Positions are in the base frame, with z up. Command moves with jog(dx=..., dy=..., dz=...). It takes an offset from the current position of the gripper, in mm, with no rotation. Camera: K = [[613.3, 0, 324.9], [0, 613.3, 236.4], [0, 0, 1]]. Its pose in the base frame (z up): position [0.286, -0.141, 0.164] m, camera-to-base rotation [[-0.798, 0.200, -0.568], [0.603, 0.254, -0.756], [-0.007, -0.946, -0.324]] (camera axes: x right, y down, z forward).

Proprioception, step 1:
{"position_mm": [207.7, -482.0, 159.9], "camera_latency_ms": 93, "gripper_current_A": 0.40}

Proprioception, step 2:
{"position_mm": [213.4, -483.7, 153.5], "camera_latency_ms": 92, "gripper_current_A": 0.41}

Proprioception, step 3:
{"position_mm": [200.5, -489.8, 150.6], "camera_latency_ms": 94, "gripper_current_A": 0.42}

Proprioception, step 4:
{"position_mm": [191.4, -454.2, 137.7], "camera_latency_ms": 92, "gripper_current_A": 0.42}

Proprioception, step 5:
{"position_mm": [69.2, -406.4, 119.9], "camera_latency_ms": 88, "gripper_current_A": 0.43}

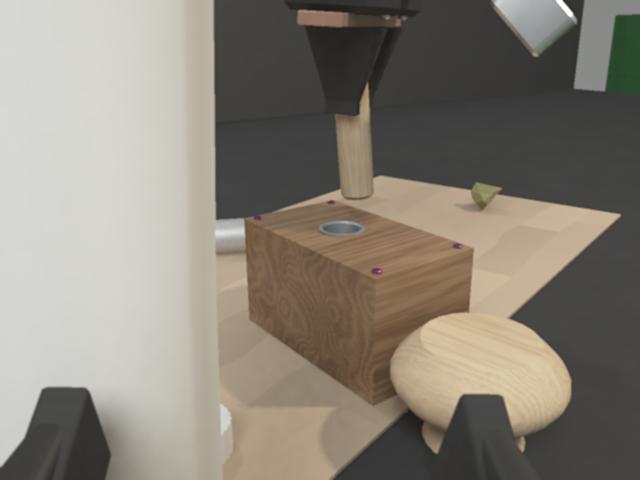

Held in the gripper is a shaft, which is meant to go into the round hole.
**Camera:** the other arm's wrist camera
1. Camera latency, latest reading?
88 ms
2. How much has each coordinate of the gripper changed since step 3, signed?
[-131.3, 83.4, -30.7]
